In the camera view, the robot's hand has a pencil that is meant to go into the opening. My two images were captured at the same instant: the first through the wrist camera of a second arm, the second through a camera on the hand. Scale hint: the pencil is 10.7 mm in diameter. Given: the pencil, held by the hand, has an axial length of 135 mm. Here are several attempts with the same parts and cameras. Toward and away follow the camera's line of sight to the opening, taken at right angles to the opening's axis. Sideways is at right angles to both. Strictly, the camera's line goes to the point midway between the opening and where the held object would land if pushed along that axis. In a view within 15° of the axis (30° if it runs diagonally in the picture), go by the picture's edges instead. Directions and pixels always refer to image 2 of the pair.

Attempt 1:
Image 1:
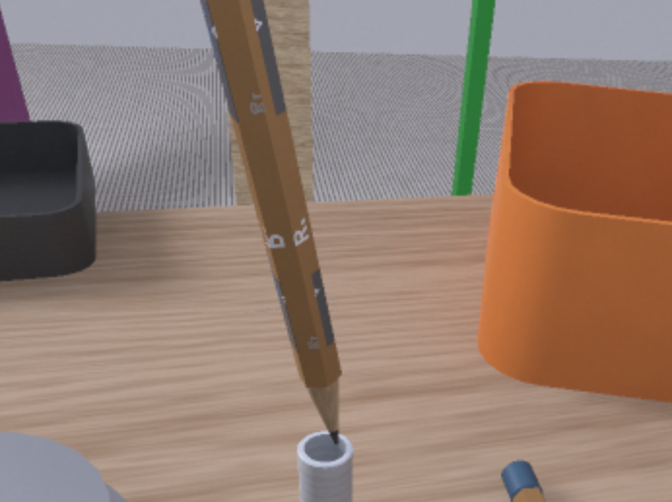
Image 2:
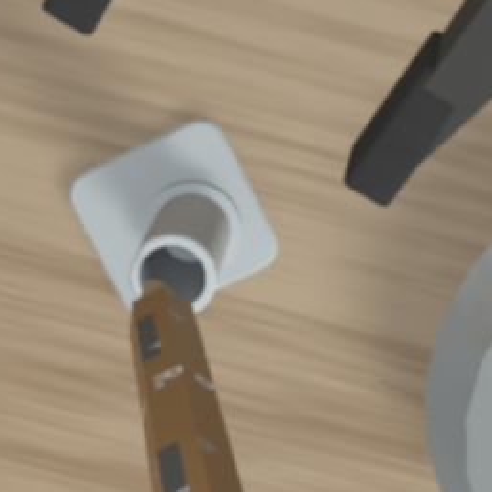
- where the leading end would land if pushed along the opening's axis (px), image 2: [152, 277]

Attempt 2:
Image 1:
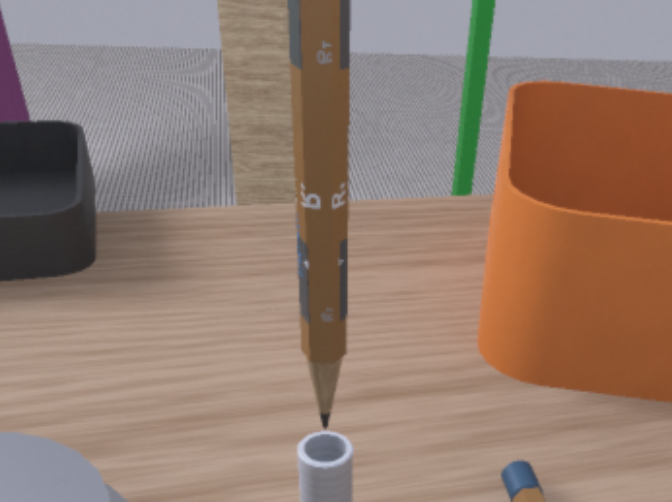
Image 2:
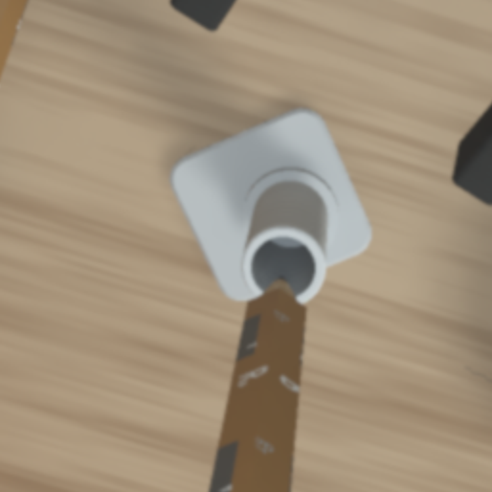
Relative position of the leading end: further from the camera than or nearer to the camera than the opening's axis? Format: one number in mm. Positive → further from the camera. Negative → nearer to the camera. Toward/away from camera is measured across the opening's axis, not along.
0
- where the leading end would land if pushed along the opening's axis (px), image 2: [283, 268]
